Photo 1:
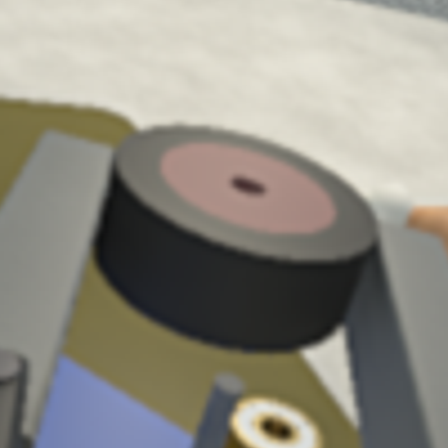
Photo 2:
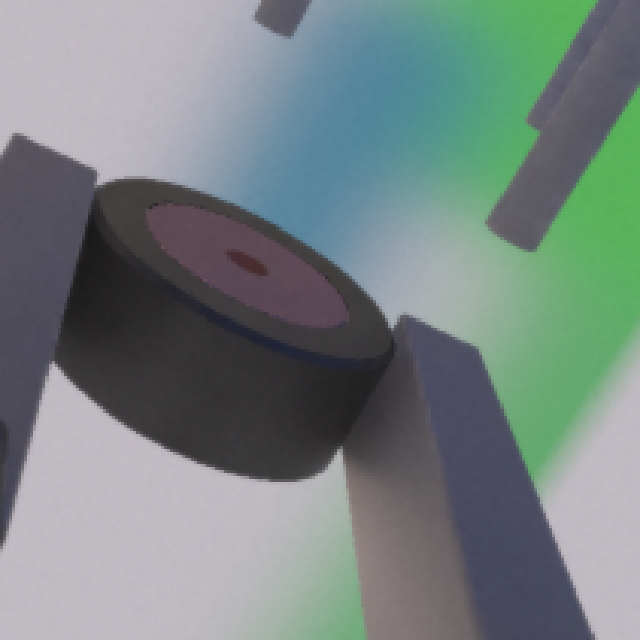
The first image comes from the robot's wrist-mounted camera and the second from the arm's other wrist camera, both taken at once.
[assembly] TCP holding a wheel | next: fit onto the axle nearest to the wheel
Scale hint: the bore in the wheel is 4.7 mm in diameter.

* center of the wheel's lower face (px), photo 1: (217, 279)
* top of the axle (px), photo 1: (230, 383)
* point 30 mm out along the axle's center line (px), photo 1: (295, 203)
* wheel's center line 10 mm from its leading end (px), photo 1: (239, 212)
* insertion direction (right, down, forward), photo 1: [-0.28, 0.87, 0.41]
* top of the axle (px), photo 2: (272, 27)
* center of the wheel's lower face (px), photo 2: (247, 262)
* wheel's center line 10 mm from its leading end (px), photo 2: (202, 345)
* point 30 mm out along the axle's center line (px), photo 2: (139, 278)
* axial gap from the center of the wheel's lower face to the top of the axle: 20 mm
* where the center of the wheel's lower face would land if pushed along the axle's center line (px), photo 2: (348, 82)
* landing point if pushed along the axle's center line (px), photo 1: (175, 404)
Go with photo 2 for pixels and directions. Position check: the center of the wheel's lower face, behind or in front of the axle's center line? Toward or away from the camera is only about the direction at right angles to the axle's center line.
in front
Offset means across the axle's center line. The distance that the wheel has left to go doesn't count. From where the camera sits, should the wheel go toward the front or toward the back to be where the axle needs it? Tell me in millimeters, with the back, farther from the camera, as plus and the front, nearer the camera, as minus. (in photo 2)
+7 mm
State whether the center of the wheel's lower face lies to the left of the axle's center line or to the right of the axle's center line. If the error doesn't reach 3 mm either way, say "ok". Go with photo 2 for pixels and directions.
right
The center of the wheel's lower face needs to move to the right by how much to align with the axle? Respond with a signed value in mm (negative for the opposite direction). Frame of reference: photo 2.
-9
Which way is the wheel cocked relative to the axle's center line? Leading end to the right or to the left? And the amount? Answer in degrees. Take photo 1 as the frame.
1° right
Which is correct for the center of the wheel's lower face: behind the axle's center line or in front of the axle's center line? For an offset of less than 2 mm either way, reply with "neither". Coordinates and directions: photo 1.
in front
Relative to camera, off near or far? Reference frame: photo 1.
Near
